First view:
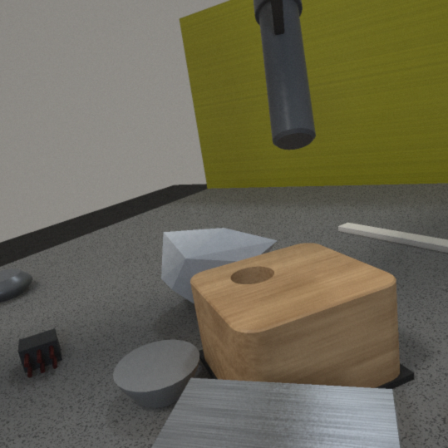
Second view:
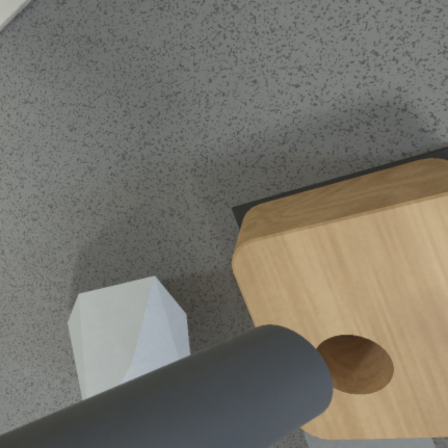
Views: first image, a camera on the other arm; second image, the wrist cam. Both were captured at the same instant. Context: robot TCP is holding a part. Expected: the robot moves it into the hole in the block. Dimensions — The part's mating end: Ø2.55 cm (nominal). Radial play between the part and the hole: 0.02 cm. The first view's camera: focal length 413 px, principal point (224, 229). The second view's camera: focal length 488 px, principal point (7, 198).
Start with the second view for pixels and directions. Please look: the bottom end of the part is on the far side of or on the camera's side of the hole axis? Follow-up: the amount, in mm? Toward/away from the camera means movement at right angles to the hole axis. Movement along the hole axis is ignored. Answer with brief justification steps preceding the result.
The second view: leading end at (287, 368), hole at (352, 364)
The first view: leading end at (294, 141), hole at (252, 275)
Let g be the gap along the axis, d the offset away from the second view's camera, and s the offset to the right in the second view
s ≈ -17.8 mm
In the second view it looks 1.3 mm out along the axis: 0.51 g + 0.86 d + 0.06 s = 1.3
In the first view it looks 74.1 mm out along the axis: 0.92 g - 0.06 d - 0.38 s = 74.1
Solving: g = 70.6 mm, d = -39.1 mm
=> 39.1 mm to the camera's side
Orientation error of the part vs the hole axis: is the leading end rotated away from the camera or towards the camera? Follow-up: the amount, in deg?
9 degrees away
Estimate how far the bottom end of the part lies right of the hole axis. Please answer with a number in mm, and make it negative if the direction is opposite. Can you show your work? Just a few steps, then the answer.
Leading end at (287, 368), hole at (352, 364)
Gap along the axis ≈ 70.3 mm
Pushed straight in, it lands at (289, 271)
Its miss has a component of 53.5 px left
Scale that way ≈ 3.0 px/mm
Offset = 53.5 / 3.0 = 17.8 mm
=> -17.8
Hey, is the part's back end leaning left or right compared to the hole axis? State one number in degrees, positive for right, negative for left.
-29
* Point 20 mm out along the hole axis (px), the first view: (247, 242)
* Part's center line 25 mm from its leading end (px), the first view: (289, 104)
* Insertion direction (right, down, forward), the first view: [0.15, 0.95, 0.27]
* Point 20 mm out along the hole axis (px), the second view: (357, 395)
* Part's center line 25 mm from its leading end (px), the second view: (229, 398)
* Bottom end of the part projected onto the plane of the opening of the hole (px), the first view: (306, 253)
